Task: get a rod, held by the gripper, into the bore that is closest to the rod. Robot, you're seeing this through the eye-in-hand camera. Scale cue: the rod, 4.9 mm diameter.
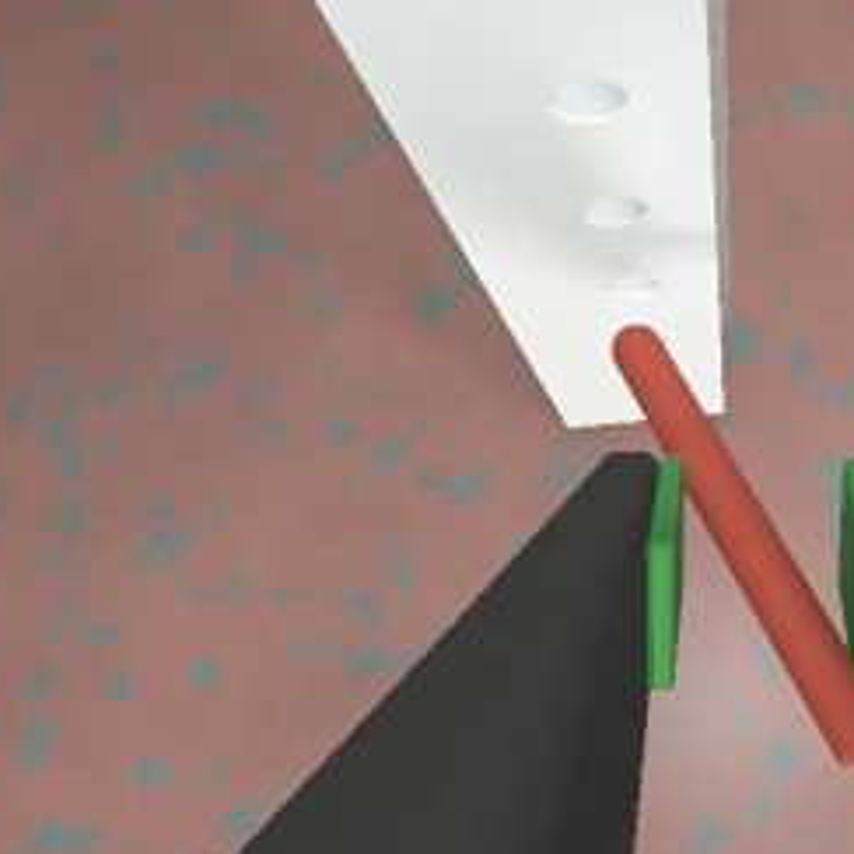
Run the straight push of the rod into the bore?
Not yet. Swing the rod's tail end 20 degrees left and 21 degrees to the far side, pivoting on its leading end. Then guide it straight in.

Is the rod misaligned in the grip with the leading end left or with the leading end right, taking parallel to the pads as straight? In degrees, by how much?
Left, 28 degrees
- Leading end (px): (626, 331)
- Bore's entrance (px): (614, 211)
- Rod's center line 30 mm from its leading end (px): (781, 598)
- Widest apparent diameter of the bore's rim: 63 px
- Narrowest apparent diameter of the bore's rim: 26 px
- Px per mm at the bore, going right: 10.5
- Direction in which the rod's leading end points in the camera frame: [-0.44, -0.72, 0.53]
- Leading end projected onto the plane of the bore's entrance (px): (617, 210)
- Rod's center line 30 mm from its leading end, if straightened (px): (652, 665)
